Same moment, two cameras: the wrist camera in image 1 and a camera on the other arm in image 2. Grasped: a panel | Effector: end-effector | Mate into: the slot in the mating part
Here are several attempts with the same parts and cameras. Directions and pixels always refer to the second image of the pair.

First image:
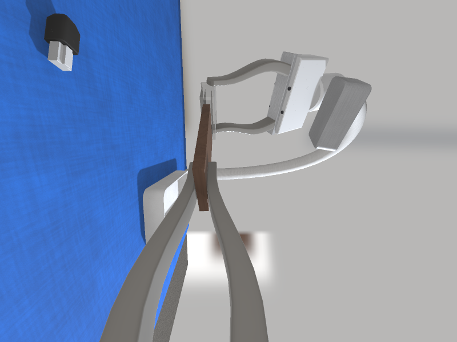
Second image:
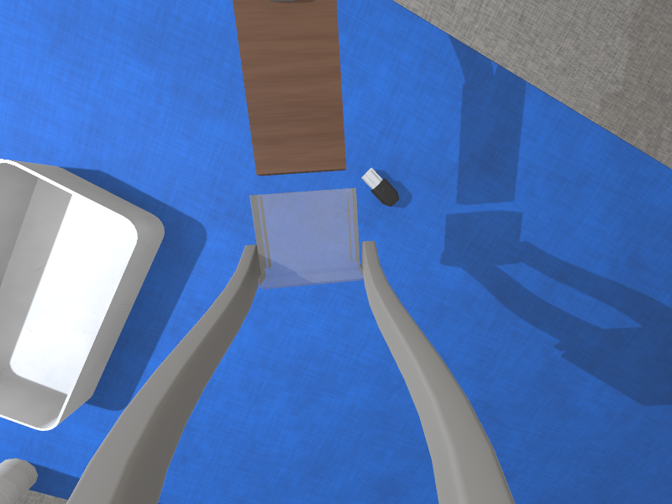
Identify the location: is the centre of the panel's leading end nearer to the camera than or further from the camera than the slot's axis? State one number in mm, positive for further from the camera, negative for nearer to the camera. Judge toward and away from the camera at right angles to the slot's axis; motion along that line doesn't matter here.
0.0
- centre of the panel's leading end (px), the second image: [302, 172]
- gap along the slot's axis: 9.0 mm

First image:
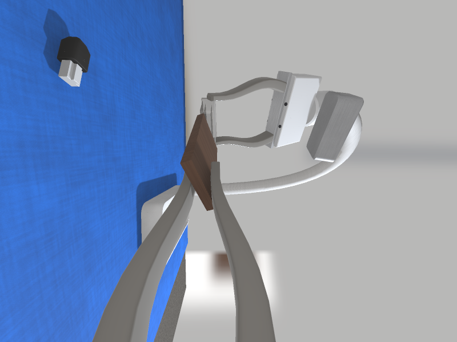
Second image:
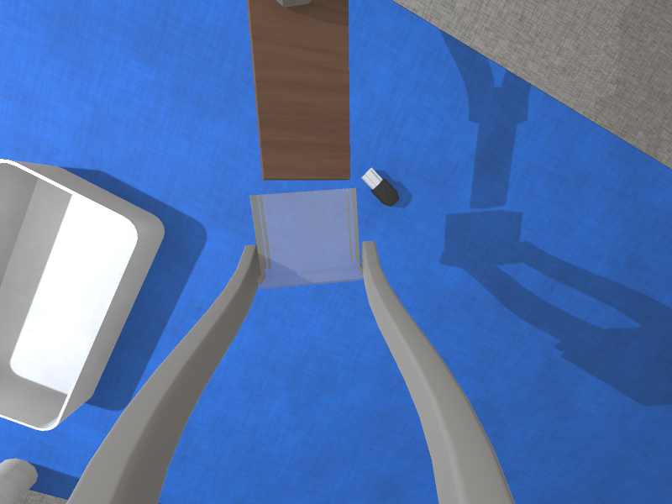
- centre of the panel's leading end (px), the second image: [308, 179]
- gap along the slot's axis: 5.5 mm

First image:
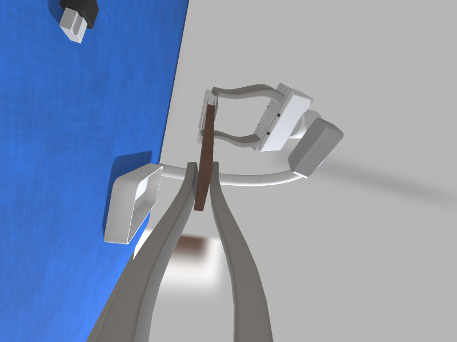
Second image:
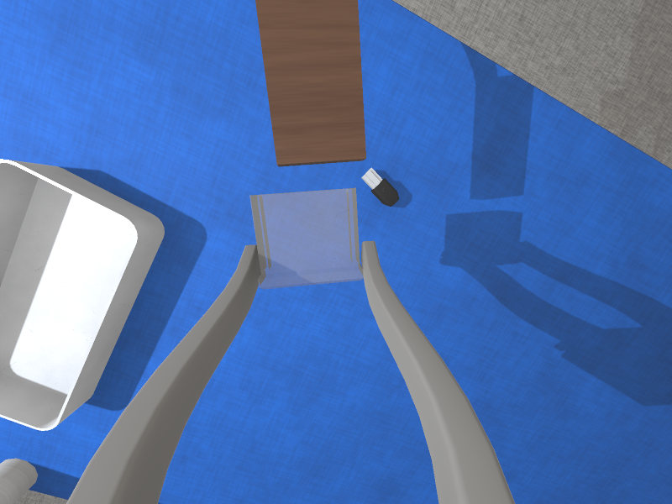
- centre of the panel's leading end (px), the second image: [322, 162]
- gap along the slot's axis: 12.7 mm

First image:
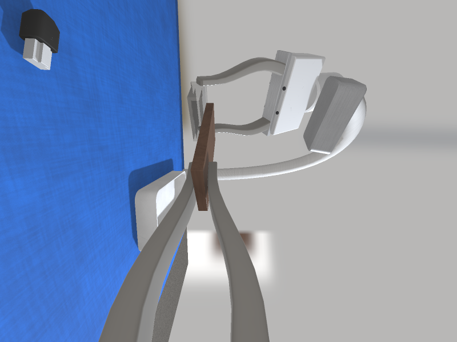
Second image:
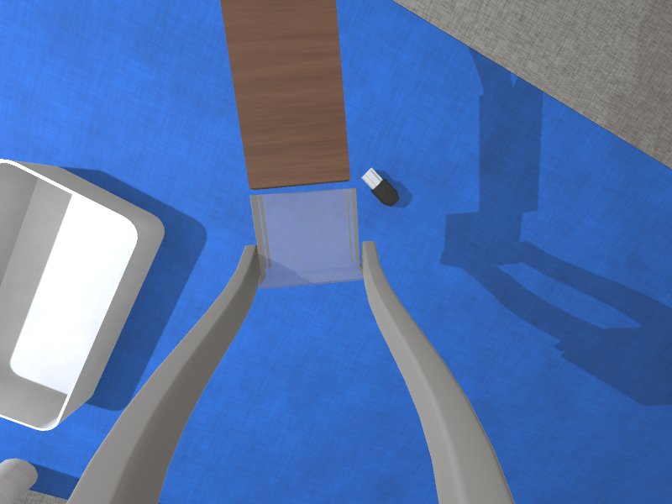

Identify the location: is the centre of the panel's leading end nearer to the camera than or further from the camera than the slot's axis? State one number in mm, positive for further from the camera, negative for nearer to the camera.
-14.3
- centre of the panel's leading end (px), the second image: [301, 185]
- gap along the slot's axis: 2.5 mm

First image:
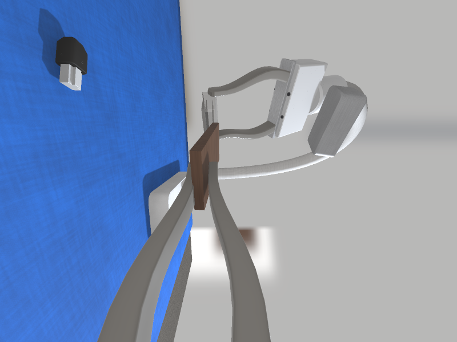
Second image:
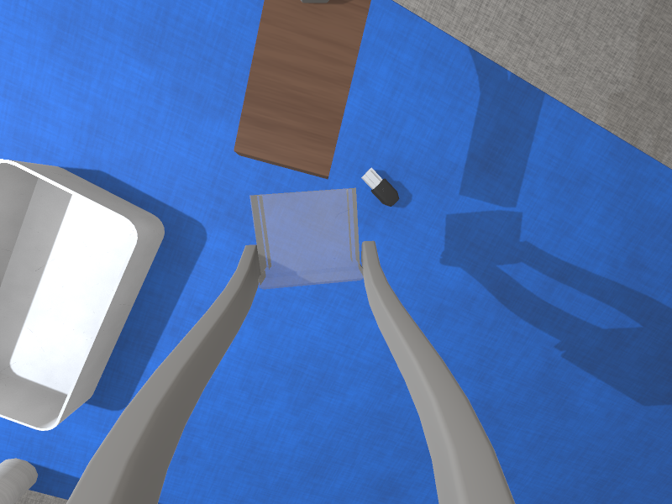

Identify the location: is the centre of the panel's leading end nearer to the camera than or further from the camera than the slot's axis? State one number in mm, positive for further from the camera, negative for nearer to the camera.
-5.8
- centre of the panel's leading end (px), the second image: [283, 165]
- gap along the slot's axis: 11.7 mm

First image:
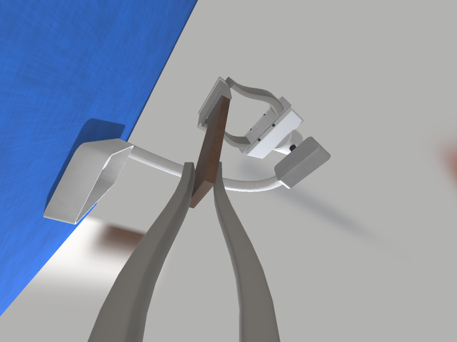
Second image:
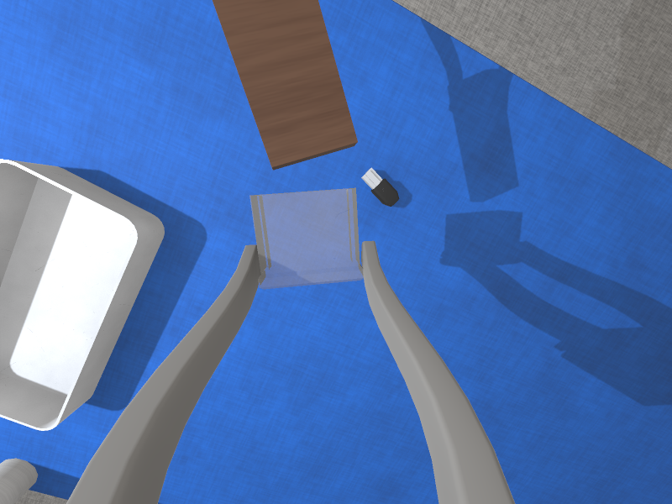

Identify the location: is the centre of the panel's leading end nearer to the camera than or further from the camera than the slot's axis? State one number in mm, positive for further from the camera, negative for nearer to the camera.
-0.9
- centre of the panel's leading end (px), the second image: [315, 156]
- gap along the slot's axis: 15.7 mm
